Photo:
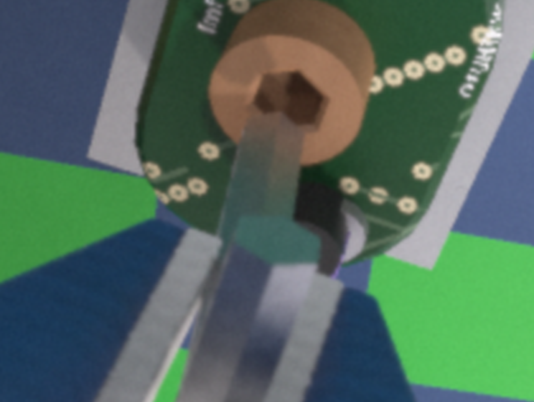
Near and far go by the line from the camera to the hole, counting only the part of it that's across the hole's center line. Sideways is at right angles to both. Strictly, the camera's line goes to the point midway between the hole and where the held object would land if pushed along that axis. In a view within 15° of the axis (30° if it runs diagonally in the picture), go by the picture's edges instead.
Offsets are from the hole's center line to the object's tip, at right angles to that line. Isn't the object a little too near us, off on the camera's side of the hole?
No
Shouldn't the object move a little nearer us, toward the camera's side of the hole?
Yes
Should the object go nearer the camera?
Yes
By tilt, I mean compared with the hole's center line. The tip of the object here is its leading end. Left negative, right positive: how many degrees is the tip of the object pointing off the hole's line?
-4.6°
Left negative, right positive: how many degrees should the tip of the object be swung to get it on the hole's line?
4.6°
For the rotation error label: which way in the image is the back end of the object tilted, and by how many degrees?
Right, 4.6°
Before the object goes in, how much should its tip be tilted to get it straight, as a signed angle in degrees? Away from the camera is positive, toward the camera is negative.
-5.7°
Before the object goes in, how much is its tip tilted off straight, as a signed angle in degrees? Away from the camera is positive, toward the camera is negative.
+5.7°
